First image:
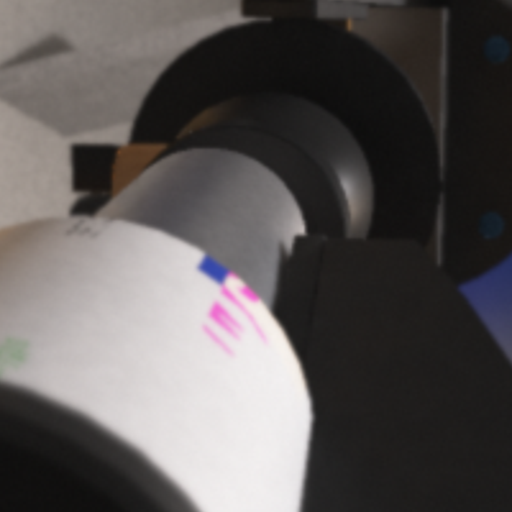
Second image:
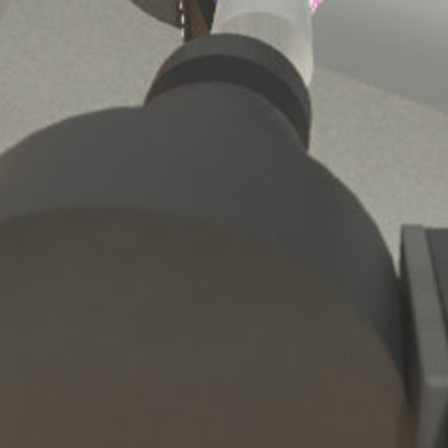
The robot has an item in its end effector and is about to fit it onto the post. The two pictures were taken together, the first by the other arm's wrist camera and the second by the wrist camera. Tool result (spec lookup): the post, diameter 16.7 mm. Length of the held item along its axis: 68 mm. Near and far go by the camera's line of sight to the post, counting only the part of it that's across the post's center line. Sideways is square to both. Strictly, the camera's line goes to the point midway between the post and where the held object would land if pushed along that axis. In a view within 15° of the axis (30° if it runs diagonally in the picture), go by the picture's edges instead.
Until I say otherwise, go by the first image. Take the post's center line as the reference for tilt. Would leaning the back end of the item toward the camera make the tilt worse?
No

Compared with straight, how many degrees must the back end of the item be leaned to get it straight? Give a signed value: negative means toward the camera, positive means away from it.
-2.2°

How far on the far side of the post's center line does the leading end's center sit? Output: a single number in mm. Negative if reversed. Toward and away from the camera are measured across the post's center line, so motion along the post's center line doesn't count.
3.0

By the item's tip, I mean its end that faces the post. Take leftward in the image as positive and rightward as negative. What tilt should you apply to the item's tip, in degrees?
-2.2°

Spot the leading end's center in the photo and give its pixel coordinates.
(234, 238)

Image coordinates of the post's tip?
(210, 243)

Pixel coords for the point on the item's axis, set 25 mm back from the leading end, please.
(262, 205)

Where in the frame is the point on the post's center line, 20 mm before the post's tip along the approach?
(237, 201)

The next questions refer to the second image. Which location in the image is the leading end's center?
(231, 111)

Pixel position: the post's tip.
(259, 64)

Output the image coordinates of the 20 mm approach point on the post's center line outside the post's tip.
(255, 117)

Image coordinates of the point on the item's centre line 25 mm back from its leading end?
(208, 193)

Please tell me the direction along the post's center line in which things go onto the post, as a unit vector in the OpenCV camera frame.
[-0.05, -0.56, 0.82]

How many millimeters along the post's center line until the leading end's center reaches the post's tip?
17.8 mm

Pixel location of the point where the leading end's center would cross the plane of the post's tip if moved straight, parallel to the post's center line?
(237, 64)

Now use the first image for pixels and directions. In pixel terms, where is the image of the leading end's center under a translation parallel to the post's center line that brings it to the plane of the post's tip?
(210, 281)

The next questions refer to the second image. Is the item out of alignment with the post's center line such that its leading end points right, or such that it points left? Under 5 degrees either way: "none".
none

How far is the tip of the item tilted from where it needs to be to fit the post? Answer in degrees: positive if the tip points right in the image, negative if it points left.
+3.1°
